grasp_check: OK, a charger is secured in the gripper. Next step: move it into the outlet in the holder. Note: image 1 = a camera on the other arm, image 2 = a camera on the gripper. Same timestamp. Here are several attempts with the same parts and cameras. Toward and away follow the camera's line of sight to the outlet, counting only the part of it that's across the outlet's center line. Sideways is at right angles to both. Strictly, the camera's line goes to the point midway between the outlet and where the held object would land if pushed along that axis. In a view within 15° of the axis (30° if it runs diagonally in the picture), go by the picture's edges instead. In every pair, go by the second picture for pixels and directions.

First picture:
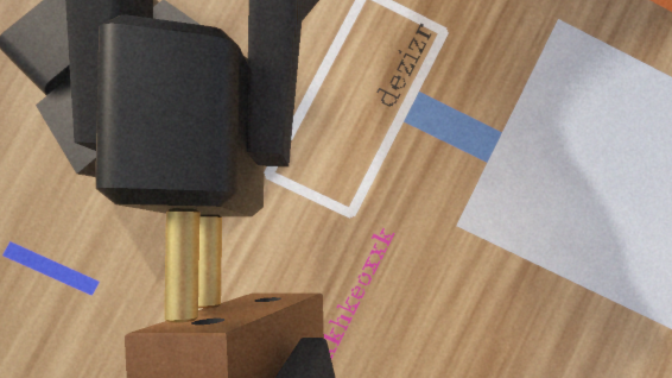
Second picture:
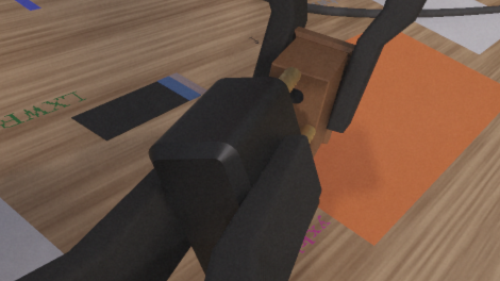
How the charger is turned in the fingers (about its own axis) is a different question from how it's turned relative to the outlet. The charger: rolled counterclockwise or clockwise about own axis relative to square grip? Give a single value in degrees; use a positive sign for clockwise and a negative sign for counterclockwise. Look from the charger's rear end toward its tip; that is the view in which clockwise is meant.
0.0

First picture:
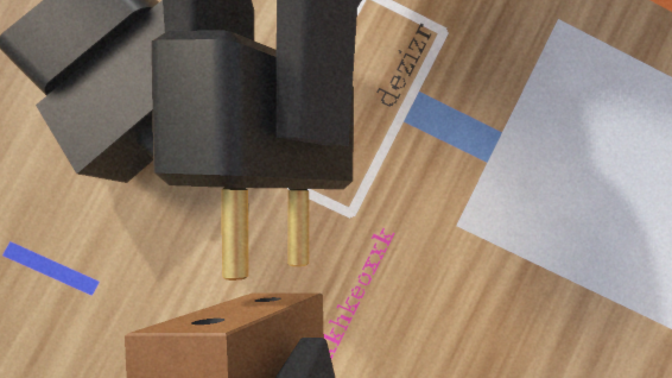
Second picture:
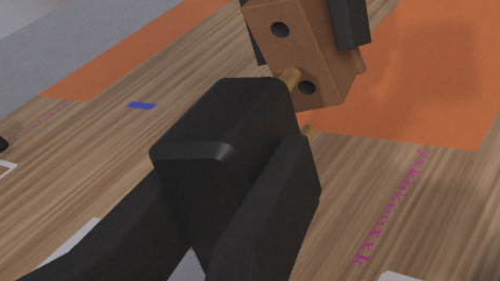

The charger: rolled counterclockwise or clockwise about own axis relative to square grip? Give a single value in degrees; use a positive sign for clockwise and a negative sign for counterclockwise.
0.0
